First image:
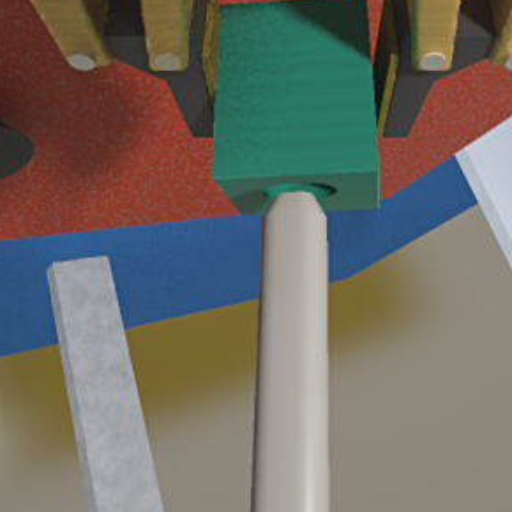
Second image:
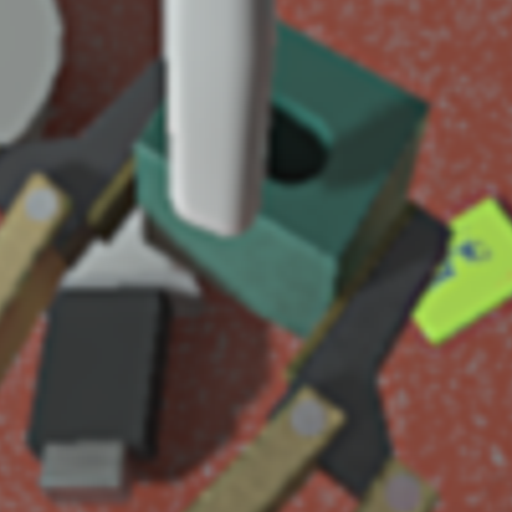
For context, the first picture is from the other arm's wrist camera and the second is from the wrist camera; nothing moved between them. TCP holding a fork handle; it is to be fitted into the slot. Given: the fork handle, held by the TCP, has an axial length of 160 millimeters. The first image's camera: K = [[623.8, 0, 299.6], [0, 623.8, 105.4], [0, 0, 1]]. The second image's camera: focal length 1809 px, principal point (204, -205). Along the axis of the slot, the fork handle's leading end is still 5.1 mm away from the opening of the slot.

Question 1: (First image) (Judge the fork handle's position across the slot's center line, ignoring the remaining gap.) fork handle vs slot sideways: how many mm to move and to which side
1 mm, right
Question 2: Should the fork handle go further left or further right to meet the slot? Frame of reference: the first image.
right
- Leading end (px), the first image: (294, 196)
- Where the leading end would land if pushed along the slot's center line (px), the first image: (294, 168)
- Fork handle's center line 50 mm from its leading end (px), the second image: (220, 56)
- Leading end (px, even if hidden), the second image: (215, 211)
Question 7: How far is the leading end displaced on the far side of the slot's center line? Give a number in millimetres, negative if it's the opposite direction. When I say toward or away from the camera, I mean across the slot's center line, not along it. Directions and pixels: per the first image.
-14
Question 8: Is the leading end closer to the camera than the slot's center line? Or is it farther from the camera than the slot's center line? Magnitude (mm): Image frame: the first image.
Closer, 14 mm
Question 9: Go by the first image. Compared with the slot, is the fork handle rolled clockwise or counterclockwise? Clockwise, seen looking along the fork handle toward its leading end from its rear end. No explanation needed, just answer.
Counterclockwise
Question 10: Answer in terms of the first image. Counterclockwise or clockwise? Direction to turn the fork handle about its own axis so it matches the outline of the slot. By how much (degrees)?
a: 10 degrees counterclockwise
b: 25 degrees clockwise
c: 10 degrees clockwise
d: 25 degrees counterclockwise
c
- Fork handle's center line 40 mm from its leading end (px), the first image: (290, 464)
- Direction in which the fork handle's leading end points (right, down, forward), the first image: [0.01, -0.90, 0.44]
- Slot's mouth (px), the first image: (299, 191)
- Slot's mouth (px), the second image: (277, 139)
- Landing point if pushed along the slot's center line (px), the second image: (215, 225)
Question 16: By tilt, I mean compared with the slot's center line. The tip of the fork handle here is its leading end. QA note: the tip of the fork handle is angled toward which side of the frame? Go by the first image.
Right
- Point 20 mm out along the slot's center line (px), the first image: (301, 297)
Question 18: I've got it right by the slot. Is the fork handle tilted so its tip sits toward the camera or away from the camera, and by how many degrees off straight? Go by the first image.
Tip away from the camera, 2°
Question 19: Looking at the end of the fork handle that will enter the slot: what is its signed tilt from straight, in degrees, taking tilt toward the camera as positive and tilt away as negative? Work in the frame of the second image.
-2°
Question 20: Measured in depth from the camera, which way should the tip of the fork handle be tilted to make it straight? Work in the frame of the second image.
Toward the camera
